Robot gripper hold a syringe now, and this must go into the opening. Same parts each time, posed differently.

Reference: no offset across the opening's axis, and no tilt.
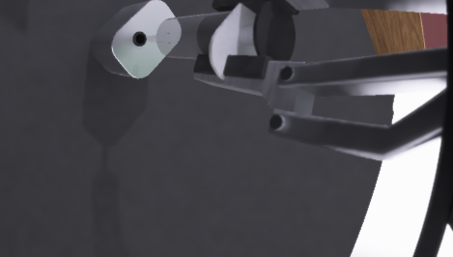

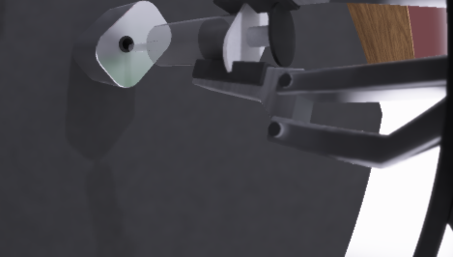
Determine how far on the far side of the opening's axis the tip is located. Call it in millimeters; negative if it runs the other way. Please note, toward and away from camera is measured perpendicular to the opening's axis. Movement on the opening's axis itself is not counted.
+1.6
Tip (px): (131, 48)

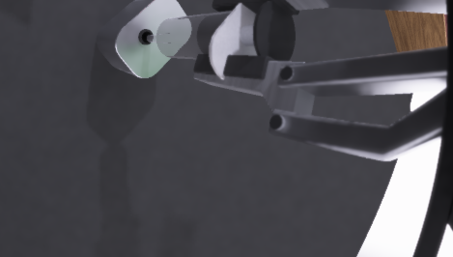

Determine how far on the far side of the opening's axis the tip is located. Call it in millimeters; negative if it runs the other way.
+1.9
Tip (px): (149, 38)

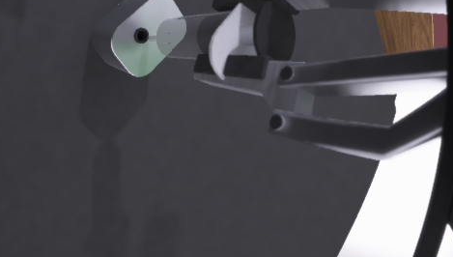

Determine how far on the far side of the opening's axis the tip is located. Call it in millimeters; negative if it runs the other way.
+4.5
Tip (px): (149, 38)

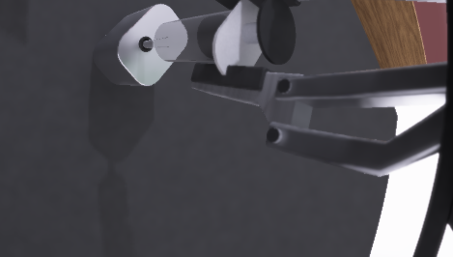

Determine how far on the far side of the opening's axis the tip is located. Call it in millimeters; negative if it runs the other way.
-2.4
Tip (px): (145, 44)

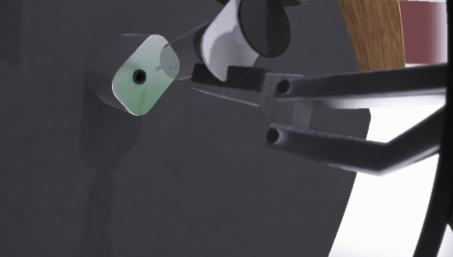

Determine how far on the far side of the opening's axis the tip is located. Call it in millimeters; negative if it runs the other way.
+4.7
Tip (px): (158, 68)

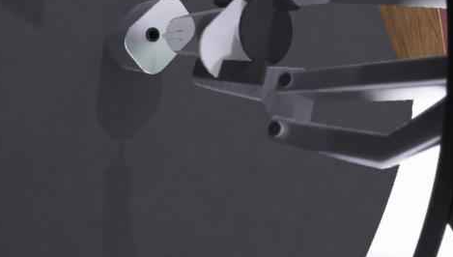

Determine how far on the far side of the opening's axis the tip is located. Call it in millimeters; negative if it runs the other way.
+3.2
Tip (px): (164, 36)

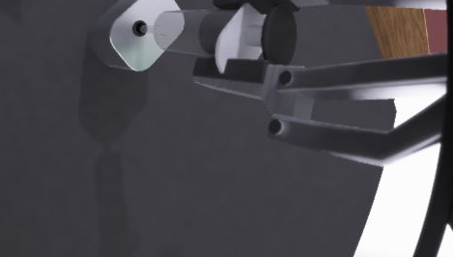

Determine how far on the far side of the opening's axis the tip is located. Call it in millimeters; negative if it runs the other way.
+1.3
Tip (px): (143, 29)
